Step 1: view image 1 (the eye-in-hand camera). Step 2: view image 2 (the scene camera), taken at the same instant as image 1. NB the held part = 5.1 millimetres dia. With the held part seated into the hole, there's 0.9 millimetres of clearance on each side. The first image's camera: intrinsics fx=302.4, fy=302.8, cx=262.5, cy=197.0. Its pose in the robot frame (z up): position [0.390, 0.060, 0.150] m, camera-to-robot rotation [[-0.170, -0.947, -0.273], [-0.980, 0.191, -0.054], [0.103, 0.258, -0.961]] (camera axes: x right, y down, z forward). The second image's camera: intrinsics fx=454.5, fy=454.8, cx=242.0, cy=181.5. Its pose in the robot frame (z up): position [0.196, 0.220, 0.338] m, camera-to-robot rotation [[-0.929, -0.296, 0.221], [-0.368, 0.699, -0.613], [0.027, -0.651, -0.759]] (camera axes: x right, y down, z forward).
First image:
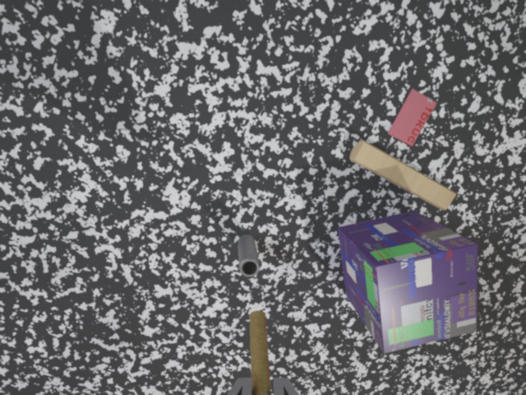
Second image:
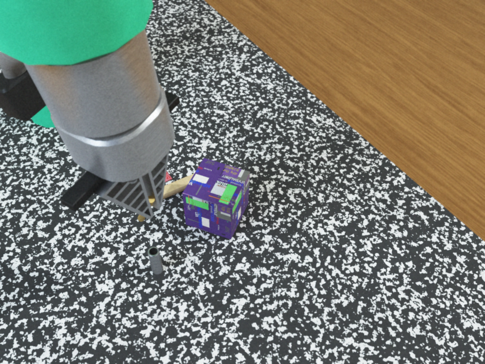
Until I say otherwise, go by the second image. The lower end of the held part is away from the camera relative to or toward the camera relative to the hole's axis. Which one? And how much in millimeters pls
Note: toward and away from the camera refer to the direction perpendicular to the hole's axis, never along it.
away, 4 mm
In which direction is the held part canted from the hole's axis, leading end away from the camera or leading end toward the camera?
away
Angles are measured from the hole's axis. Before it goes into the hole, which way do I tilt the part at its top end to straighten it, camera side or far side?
Far side
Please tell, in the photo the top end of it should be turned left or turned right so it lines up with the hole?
left
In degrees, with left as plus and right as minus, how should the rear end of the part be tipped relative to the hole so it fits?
+14°
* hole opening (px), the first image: (249, 268)
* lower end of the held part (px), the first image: (257, 314)
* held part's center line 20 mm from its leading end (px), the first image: (260, 386)
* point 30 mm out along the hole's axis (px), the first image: (254, 309)
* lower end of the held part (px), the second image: (141, 218)
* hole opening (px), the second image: (153, 251)
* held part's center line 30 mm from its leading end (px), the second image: (148, 203)
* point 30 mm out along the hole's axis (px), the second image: (148, 229)
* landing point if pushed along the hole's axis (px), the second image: (148, 248)
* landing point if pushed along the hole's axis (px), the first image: (249, 257)
